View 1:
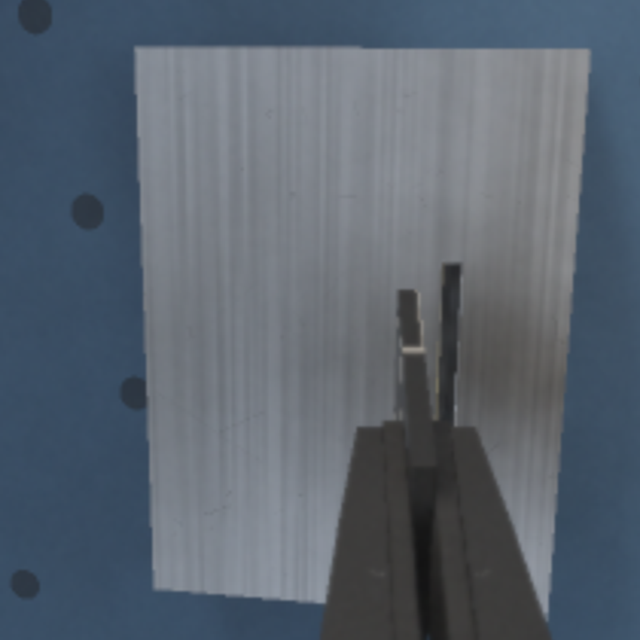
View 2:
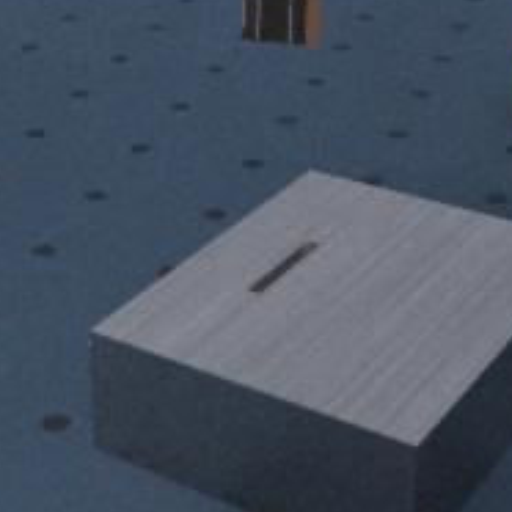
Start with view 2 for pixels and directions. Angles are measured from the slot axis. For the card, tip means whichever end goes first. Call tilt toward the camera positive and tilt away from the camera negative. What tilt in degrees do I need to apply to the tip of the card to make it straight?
-22°
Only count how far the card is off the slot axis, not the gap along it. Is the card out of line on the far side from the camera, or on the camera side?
On the camera side, 3.5 mm.
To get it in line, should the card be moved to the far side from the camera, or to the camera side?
To the far side from the camera, 3.5 mm.
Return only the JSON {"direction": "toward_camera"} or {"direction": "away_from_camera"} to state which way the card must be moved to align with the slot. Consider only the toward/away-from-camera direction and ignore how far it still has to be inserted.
{"direction": "away_from_camera"}
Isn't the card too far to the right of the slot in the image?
No
